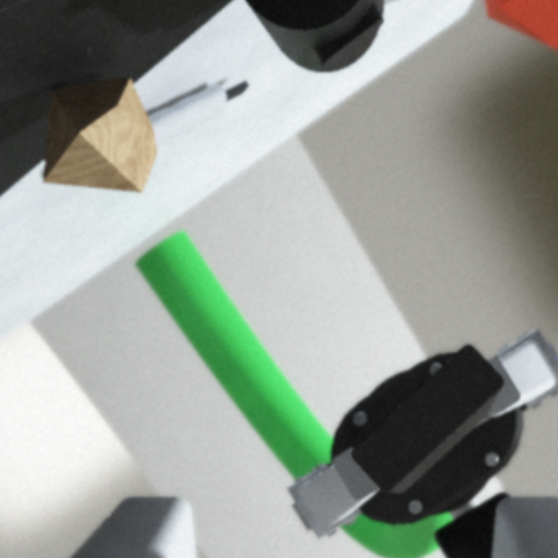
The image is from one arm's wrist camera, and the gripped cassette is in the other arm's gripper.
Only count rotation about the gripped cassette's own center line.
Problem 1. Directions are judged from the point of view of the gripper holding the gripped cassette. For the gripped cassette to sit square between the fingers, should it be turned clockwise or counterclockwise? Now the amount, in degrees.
counterclockwise, 11°
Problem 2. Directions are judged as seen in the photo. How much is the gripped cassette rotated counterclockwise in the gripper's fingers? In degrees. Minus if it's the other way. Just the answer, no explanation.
11
